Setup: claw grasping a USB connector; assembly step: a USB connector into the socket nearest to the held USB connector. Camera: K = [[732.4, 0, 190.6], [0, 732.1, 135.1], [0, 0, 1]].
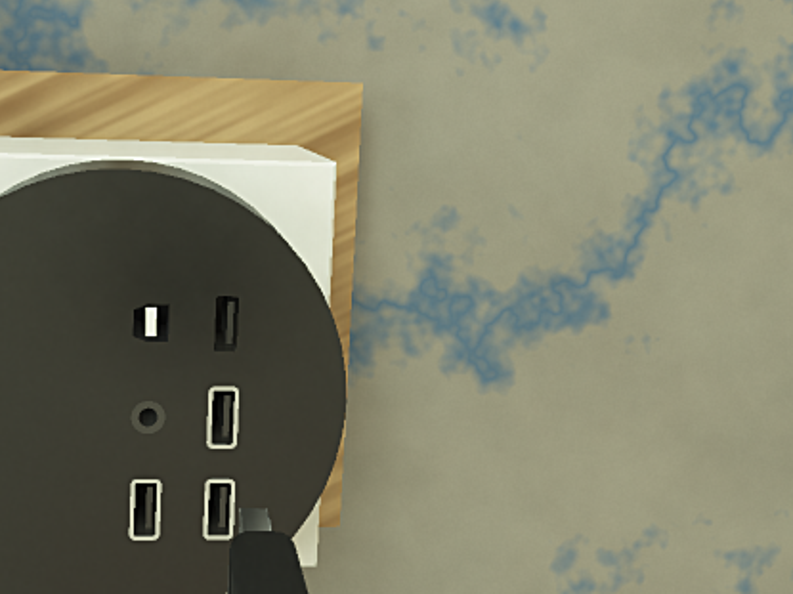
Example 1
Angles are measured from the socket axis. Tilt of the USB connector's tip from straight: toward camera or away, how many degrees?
Away, 3°
